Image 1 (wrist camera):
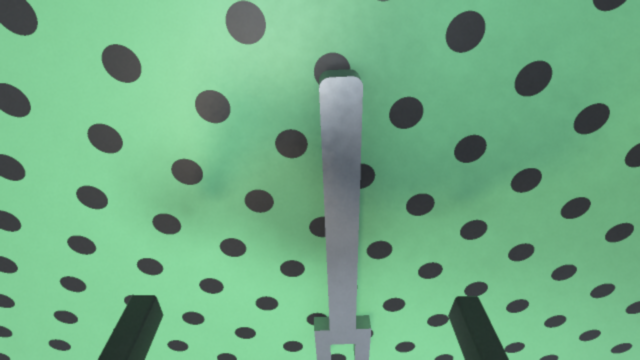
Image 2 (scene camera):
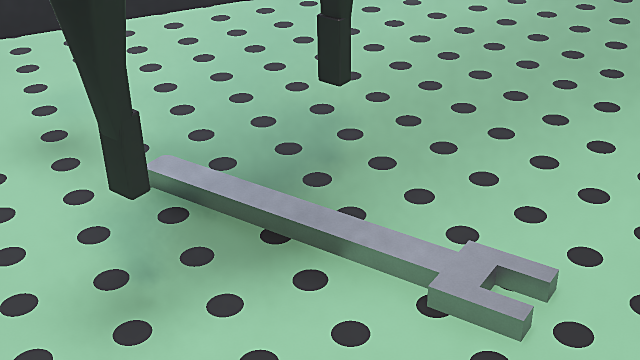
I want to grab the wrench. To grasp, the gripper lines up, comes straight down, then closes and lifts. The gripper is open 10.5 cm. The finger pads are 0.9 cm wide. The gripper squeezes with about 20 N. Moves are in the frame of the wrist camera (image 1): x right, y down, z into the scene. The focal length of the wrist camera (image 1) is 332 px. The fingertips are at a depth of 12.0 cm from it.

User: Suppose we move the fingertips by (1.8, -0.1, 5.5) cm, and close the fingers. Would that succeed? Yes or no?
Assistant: Yes
